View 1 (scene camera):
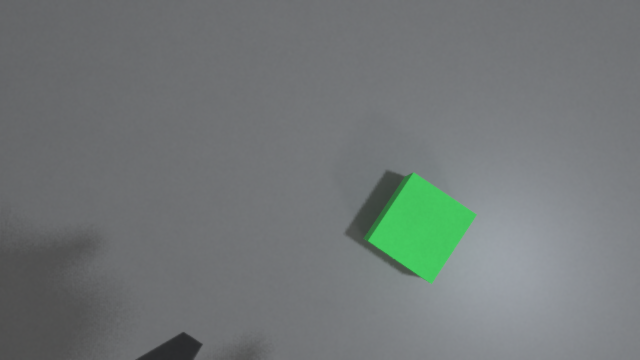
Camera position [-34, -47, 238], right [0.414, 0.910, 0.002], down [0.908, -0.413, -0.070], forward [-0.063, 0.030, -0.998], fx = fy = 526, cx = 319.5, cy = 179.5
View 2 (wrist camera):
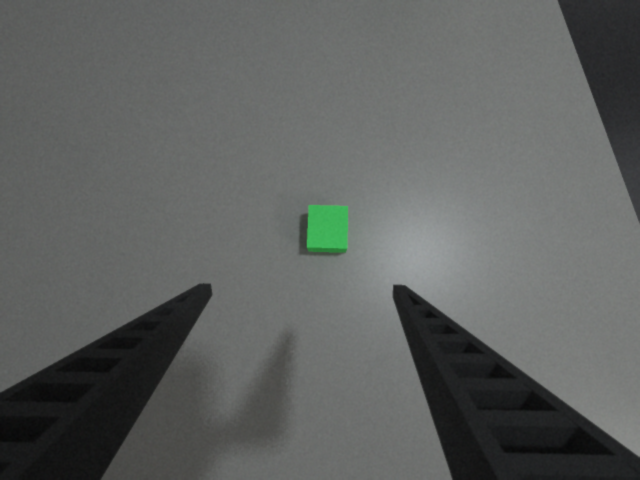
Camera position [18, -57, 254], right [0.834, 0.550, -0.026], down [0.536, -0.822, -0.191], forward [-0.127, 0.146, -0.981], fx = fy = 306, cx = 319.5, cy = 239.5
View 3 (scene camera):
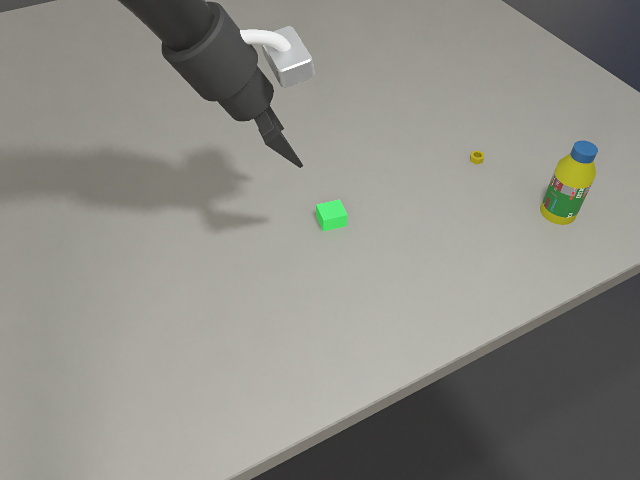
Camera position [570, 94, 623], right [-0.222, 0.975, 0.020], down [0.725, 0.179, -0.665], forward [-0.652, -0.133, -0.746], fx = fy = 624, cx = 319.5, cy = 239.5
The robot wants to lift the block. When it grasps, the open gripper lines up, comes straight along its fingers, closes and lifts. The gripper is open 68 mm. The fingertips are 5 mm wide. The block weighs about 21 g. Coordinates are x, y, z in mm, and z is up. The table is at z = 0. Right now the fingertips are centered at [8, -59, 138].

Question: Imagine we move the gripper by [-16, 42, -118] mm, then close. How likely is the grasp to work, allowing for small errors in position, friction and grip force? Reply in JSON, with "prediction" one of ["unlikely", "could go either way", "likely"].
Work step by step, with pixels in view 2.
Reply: Open fingertips: [284, 237] and [371, 237]
Their height above the table: 19 mm
Way in: clear.
The fingers overlap it by 4 mm from their tips.
Width at the pads: 30 mm
Once gripped, the pads press on it head-on.
Weight: about 21 g
Center of mass: [327, 229]
The pads can hold that.
Answer: {"prediction": "likely"}

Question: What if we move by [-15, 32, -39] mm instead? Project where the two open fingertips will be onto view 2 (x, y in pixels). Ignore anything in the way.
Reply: [253, 223] and [383, 224]

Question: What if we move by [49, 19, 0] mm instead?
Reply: [348, 320] and [537, 322]
